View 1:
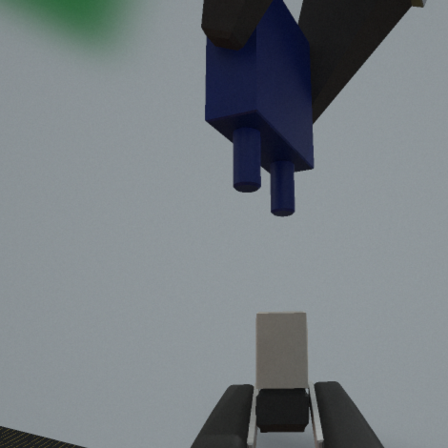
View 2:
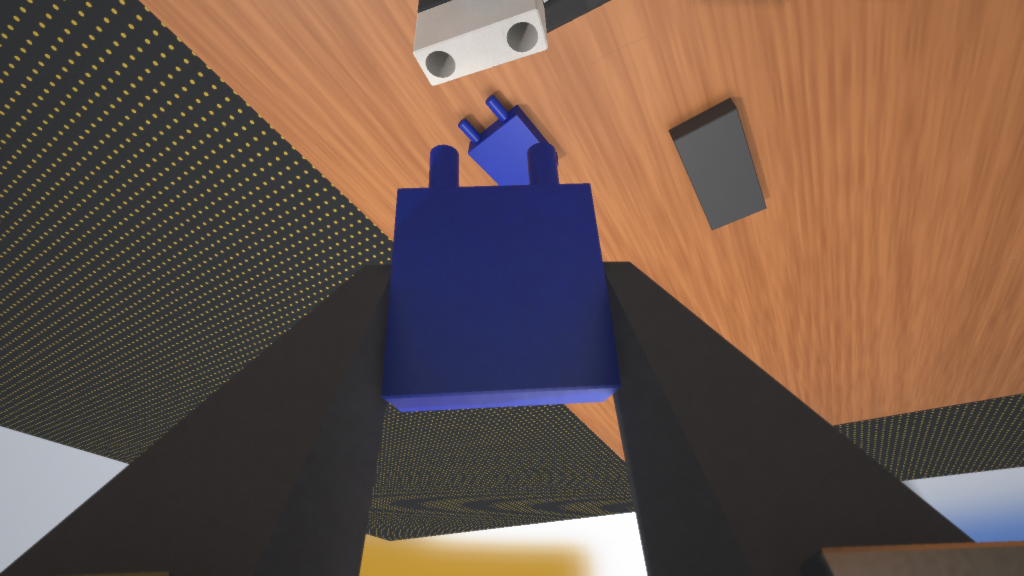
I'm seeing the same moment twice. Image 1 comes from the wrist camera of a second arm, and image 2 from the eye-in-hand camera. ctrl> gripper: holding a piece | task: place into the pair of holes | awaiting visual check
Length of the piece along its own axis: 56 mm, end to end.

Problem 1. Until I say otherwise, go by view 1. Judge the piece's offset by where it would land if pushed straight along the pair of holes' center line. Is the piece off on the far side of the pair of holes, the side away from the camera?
No
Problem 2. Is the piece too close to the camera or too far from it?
Too close
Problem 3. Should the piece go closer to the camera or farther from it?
Farther
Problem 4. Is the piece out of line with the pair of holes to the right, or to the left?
left
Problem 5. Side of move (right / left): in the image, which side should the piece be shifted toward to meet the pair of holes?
Right
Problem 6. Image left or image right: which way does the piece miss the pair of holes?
Image left
